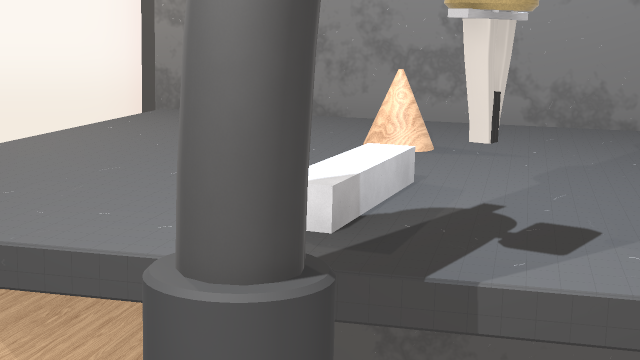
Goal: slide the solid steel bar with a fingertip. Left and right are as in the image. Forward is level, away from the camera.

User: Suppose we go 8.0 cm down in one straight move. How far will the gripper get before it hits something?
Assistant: About 5.4 cm
